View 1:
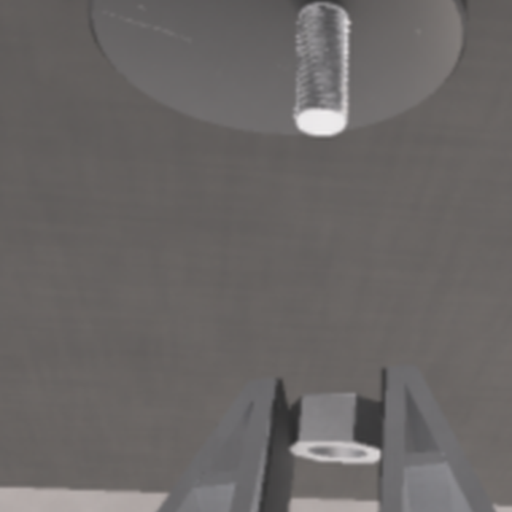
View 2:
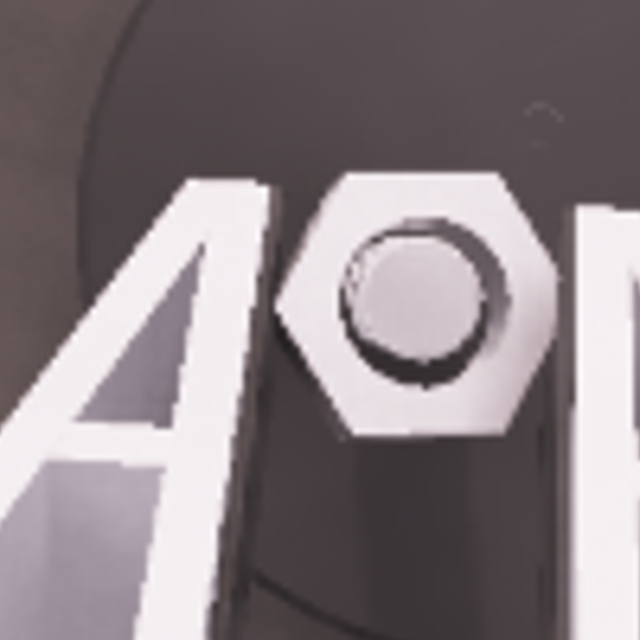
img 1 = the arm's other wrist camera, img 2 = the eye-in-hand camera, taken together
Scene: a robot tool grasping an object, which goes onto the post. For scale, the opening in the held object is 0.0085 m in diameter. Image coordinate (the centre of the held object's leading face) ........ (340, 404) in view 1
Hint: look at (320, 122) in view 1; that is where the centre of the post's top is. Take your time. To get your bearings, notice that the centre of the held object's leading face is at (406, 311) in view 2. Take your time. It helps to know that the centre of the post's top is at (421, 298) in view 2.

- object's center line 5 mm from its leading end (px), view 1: (338, 439)
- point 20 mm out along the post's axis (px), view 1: (317, 239)
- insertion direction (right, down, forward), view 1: [-0.01, -0.93, 0.37]
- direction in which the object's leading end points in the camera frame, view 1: [0.05, -0.96, 0.27]
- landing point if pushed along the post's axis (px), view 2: (359, 295)
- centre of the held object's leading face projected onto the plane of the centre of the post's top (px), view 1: (346, 121)
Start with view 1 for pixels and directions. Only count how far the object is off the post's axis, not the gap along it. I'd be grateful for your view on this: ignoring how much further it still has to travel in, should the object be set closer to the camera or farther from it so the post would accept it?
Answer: farther
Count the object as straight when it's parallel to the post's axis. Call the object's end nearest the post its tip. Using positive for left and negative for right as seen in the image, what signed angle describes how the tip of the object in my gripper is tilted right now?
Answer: -3.0°
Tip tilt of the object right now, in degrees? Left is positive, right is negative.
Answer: -3.0°
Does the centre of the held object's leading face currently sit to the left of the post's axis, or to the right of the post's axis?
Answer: right
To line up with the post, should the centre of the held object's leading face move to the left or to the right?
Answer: left
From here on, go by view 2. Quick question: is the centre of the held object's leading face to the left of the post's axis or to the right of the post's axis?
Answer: left
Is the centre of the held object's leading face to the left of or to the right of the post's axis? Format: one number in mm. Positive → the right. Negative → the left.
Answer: -3.9
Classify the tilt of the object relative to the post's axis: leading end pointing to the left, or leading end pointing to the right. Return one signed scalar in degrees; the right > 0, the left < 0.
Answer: -4.3
